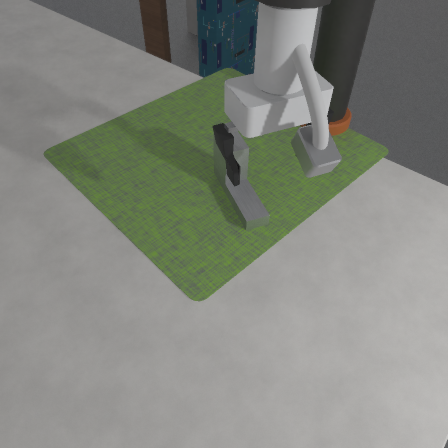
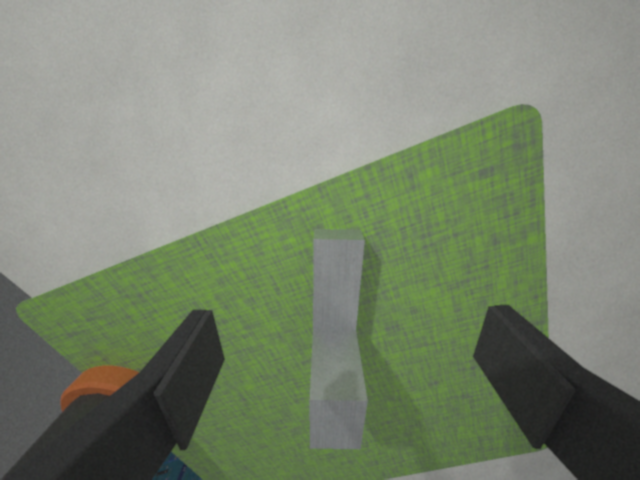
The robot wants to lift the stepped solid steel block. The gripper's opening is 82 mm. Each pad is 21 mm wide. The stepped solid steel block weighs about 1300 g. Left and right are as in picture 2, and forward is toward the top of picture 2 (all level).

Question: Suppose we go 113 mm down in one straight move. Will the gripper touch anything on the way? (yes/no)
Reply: yes
